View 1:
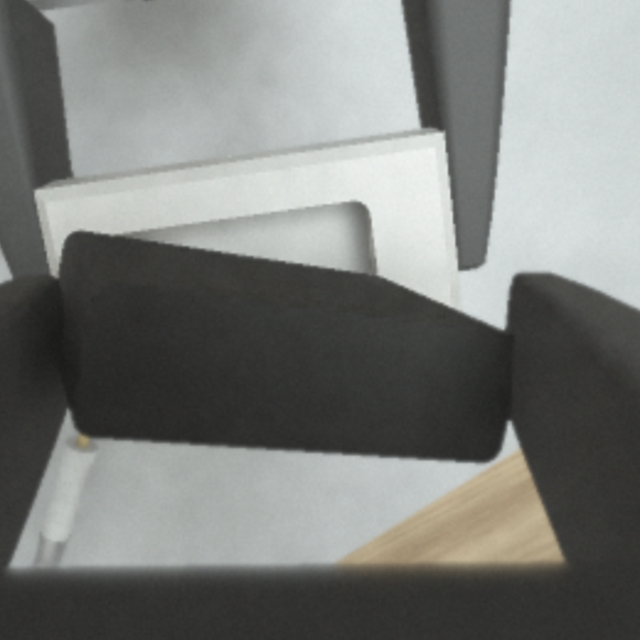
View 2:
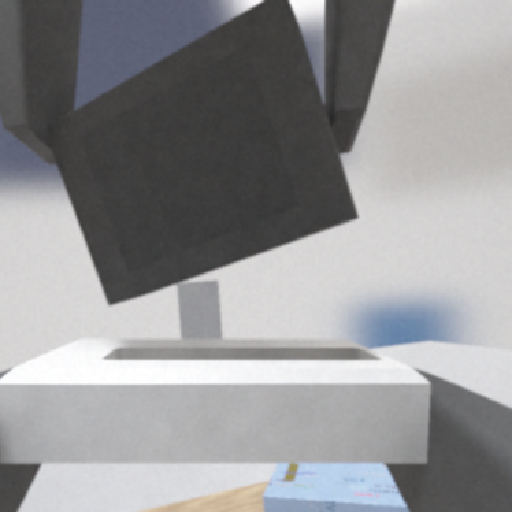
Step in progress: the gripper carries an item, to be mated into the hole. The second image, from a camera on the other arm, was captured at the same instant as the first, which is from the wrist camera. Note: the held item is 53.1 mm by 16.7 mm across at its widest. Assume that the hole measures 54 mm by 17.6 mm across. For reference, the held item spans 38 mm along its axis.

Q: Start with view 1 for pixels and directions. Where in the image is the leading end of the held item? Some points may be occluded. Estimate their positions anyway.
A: (230, 306)

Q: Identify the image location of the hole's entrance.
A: (223, 268)

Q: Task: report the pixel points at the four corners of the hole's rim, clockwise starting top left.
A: (63, 241), (368, 198), (380, 295), (82, 336)

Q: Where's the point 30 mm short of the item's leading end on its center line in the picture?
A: (295, 361)

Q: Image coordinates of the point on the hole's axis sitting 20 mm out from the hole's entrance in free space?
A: (214, 298)

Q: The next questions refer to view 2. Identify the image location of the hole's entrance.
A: (239, 353)

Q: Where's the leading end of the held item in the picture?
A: (228, 263)

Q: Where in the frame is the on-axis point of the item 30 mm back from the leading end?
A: (180, 121)

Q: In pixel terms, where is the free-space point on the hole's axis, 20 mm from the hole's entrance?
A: (239, 255)

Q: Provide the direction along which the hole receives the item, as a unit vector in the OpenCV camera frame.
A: [0.00, 0.99, 0.10]

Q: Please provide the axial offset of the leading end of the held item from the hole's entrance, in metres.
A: 0.0183 m

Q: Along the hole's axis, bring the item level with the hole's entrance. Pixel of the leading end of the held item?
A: (228, 351)

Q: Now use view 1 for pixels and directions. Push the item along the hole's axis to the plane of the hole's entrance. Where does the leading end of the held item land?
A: (237, 278)

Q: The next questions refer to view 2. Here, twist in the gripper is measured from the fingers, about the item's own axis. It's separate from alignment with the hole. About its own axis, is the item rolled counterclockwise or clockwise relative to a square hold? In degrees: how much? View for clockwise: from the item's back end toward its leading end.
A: Clockwise, 12°

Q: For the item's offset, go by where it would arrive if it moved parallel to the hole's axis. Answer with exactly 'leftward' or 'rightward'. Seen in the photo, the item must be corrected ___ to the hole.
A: rightward

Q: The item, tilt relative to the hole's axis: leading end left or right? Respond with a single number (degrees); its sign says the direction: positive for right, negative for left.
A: +19

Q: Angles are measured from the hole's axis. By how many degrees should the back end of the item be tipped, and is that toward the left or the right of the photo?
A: 19°, toward the right.

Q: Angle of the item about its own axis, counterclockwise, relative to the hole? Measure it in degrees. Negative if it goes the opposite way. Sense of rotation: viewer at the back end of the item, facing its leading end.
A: -20

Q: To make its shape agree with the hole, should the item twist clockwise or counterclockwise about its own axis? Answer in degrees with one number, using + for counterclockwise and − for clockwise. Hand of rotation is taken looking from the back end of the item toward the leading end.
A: +20

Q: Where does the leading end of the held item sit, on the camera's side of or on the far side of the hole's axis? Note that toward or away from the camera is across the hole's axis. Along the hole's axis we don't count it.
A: Far side

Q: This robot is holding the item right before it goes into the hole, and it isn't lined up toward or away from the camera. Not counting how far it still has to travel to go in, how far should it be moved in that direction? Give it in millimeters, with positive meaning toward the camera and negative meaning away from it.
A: +2.0 mm
